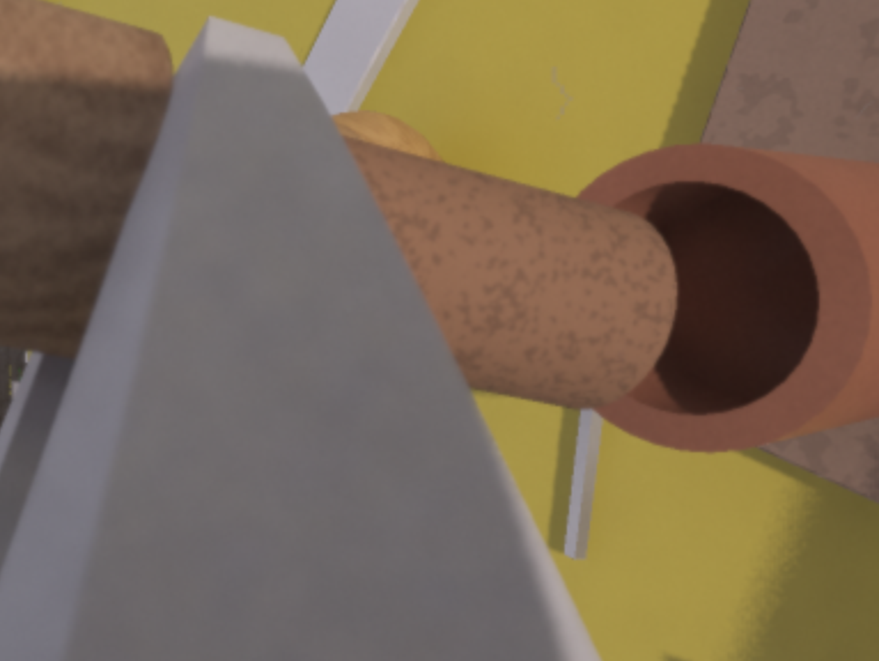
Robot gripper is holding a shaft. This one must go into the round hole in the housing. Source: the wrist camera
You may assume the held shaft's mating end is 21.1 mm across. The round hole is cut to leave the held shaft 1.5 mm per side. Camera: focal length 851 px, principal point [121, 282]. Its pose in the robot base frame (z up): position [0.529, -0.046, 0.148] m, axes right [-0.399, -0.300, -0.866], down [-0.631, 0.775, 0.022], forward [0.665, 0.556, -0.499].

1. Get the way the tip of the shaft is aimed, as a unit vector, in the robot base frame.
[-0.36, -0.01, -0.93]
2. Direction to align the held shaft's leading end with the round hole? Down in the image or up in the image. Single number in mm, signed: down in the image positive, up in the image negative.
-1
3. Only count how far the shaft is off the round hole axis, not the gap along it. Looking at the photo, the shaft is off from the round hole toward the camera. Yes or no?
No
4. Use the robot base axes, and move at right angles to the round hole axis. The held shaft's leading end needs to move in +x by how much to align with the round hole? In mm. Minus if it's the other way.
-3
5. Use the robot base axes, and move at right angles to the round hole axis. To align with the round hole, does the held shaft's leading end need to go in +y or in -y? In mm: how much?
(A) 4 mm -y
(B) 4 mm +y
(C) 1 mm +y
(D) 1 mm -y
A
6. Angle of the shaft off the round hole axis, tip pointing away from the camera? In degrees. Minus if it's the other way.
-16
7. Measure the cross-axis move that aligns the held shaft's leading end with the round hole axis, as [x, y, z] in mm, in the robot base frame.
[-2.6, -3.8, 0.0]
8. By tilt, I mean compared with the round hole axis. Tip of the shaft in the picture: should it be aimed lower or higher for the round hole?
higher
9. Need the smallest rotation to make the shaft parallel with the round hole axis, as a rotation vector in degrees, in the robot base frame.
[0, -21, 0]
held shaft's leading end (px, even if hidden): [601, 311]
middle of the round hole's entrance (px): [678, 298]
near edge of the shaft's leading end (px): [675, 301]
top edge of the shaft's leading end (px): [610, 230]
